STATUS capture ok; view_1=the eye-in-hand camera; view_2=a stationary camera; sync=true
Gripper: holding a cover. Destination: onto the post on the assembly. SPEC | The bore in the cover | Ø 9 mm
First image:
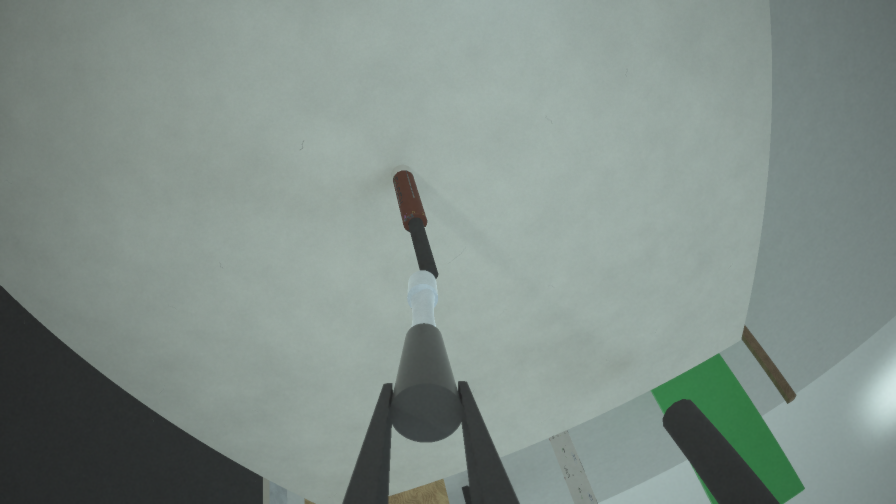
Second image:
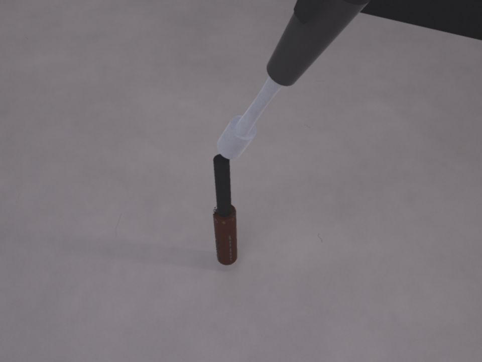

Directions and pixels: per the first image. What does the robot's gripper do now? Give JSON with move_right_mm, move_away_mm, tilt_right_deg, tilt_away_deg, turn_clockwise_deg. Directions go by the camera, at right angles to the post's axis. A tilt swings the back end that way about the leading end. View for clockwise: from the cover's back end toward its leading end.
{"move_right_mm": 4.5, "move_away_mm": 1.6, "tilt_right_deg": 4, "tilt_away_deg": 25, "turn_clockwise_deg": 0}
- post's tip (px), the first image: (429, 275)
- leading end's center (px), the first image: (422, 283)
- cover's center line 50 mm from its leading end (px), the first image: (423, 328)
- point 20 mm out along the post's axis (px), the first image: (438, 304)
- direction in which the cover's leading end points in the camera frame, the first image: [-0.06, -0.27, 0.96]
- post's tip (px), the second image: (221, 159)
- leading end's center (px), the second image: (229, 147)
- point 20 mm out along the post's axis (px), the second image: (219, 130)
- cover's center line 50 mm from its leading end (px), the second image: (270, 87)
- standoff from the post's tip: 5.9 mm
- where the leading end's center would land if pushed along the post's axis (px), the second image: (229, 156)
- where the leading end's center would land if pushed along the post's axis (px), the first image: (420, 275)
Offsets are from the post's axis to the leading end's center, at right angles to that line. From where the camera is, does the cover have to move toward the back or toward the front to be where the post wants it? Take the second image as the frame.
front
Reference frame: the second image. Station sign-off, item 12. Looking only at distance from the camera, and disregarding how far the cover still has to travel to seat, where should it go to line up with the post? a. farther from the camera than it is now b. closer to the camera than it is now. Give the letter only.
b
